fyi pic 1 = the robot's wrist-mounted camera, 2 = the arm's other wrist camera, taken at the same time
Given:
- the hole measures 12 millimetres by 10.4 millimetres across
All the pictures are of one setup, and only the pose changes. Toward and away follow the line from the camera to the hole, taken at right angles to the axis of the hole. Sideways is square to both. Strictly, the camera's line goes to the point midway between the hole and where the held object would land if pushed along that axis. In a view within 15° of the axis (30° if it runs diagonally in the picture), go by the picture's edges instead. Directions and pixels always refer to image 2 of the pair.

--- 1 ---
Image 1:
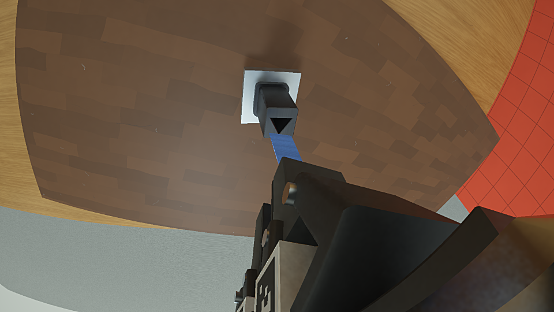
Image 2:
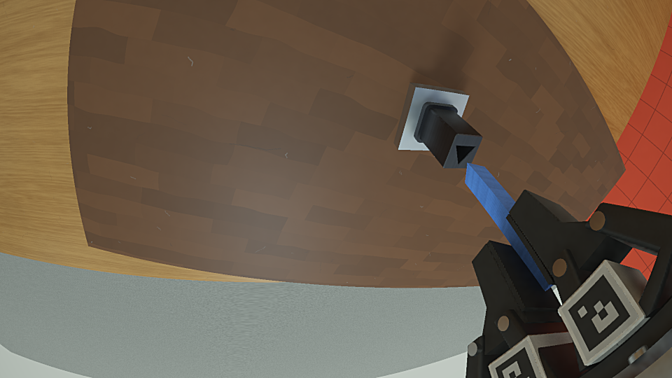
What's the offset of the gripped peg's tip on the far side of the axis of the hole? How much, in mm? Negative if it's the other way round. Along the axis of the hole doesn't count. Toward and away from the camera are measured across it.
-3.7
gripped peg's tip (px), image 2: [472, 170]
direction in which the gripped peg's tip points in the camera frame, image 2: [-0.21, -0.64, 0.74]
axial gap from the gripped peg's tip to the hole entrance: 13.8 mm

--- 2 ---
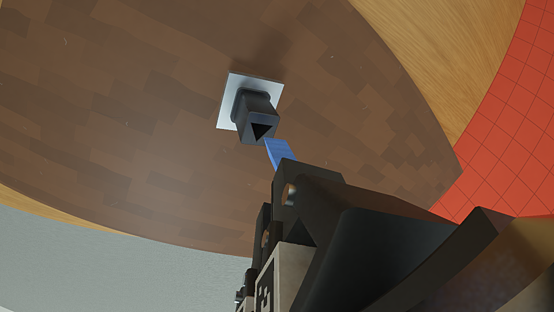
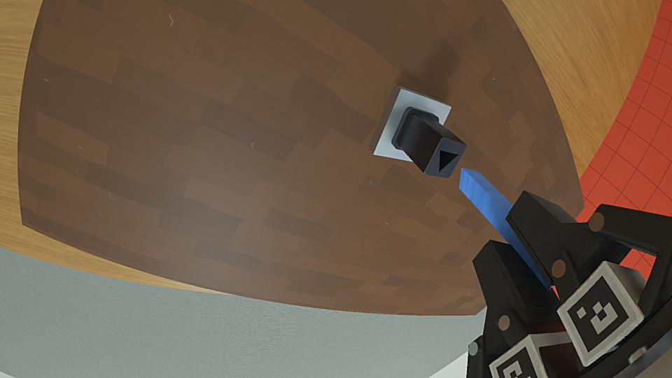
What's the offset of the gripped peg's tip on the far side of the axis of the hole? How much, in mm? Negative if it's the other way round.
3.4
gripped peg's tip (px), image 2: [465, 175]
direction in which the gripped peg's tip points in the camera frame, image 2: [-0.28, -0.59, 0.76]
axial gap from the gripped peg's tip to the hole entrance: 11.4 mm

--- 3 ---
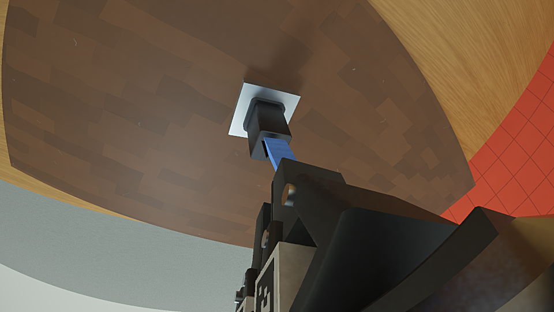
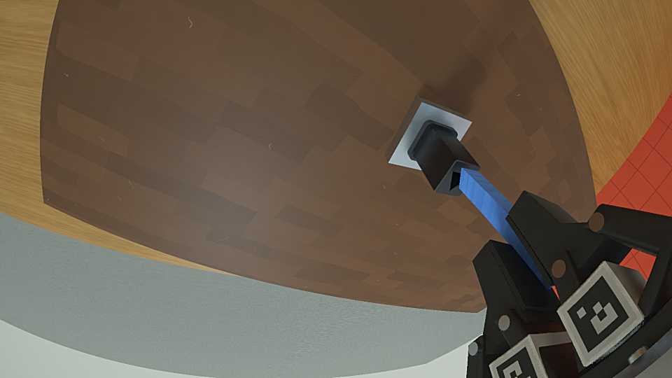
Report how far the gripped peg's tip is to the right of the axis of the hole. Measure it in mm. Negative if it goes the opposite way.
4.0
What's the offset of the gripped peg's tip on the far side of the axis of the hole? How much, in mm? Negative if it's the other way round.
-4.0
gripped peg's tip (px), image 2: [465, 175]
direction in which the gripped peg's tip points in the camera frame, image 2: [-0.28, -0.59, 0.76]
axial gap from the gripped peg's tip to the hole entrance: 3.4 mm
